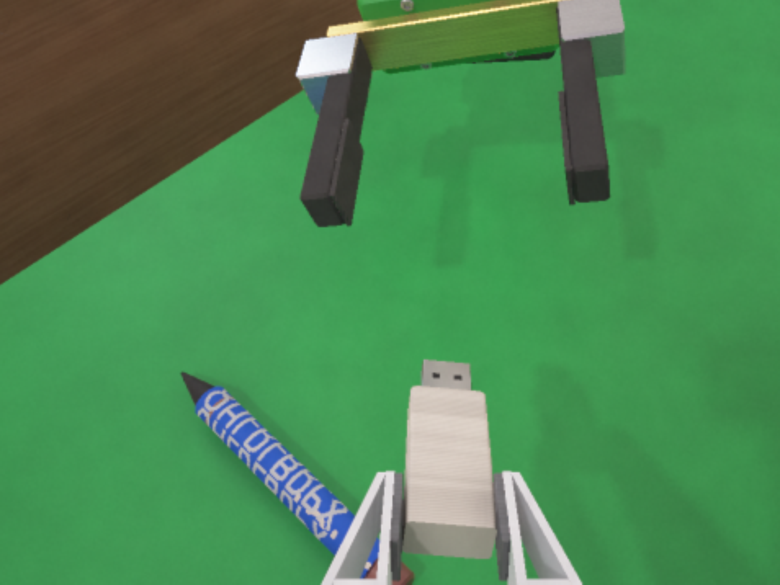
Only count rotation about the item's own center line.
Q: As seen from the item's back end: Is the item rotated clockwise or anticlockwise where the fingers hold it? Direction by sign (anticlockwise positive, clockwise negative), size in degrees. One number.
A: -7
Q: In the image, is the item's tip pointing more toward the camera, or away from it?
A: away
